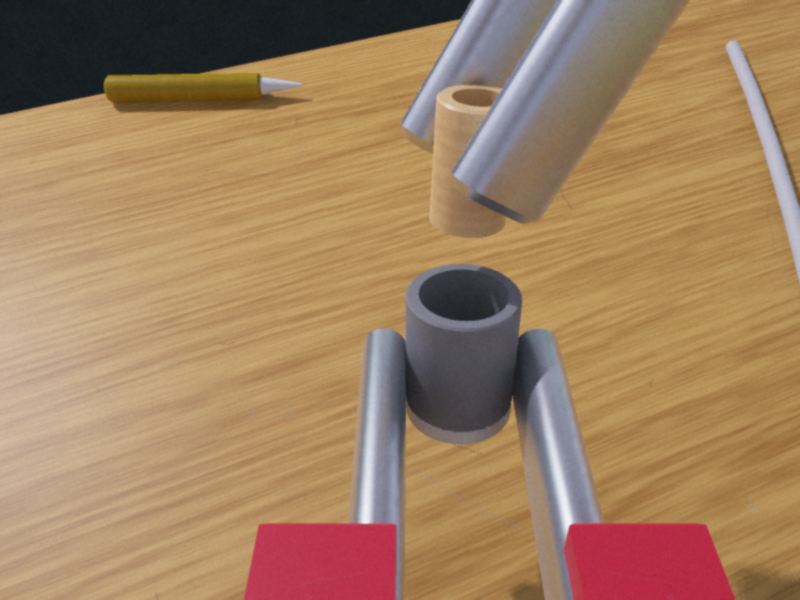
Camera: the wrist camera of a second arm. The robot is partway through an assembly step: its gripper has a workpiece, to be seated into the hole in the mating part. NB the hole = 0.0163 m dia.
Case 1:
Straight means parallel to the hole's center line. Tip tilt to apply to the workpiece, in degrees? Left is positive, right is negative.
-2°

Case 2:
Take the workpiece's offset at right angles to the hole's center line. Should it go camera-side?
Yes.

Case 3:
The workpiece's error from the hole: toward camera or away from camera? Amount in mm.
Away from camera, 9 mm.

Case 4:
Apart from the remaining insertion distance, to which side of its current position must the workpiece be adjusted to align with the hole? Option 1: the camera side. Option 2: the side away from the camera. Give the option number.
1
